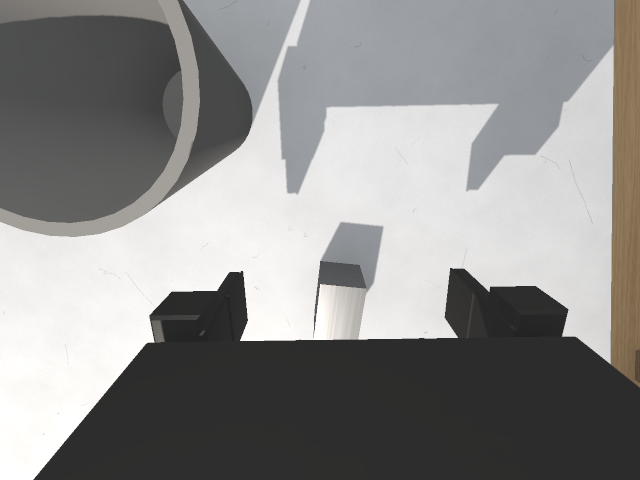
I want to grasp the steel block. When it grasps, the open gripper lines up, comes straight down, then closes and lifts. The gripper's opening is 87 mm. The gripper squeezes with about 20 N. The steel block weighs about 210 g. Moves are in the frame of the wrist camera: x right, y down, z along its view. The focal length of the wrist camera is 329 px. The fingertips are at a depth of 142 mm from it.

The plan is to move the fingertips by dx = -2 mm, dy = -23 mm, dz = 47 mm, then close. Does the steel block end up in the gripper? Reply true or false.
false
